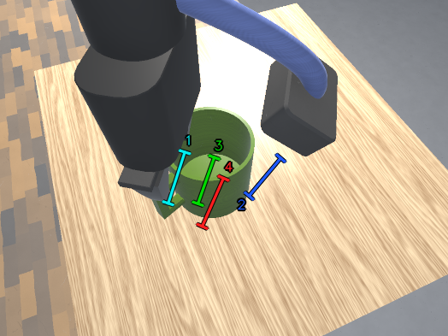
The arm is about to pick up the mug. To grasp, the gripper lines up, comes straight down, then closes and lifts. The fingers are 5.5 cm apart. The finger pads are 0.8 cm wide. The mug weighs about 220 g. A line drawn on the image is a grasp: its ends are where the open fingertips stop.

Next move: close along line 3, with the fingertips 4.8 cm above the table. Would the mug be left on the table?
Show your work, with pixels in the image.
Open fingertips: (197, 203) and (214, 157)
Way in: clear.
The fingers overlap it by 3.3 cm from their tips.
Width at the pads: 0.4 cm
Once gripped, the pads press on it head-on.
Weight: about 220 g
Center of mass: (206, 171), 3.7 cm horizontally from the middle of where it's gripped
The pads can hold that.
Answer: No.
